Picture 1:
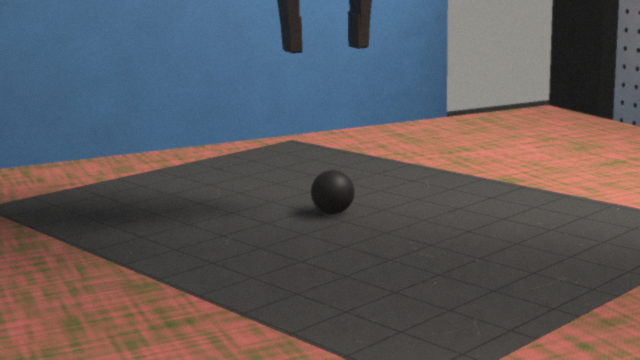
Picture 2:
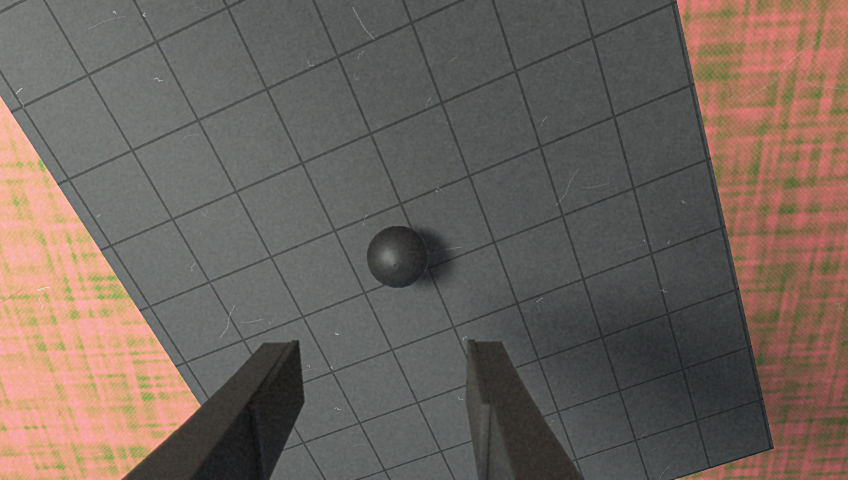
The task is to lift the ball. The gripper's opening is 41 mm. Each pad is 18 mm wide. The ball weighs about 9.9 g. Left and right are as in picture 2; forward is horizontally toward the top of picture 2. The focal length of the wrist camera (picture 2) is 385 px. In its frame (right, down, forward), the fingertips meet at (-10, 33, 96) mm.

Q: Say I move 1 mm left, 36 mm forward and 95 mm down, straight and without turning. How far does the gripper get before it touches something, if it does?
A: All the way
